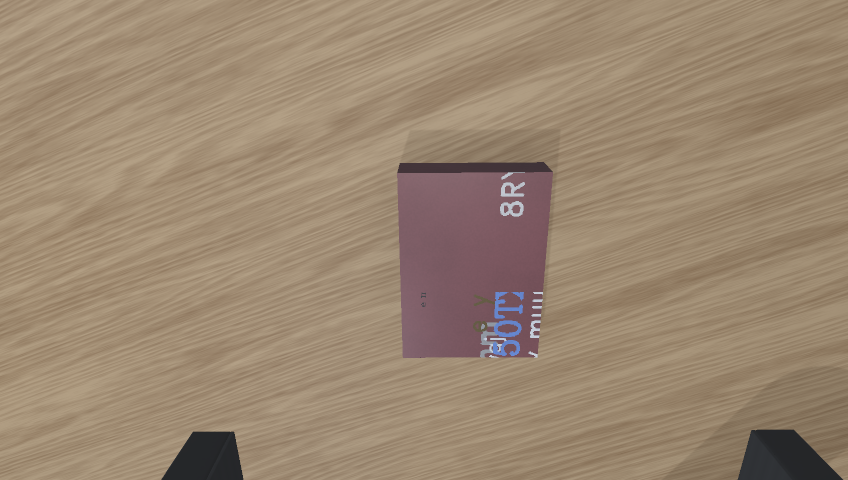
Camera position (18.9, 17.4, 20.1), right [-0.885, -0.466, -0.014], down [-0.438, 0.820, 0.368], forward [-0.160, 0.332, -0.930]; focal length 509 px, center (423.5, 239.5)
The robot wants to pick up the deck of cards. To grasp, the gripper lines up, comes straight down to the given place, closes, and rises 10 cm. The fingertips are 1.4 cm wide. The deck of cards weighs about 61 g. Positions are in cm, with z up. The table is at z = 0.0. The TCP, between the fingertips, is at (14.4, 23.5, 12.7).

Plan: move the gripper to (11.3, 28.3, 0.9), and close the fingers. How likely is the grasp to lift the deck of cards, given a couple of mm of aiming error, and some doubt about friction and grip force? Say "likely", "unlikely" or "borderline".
borderline
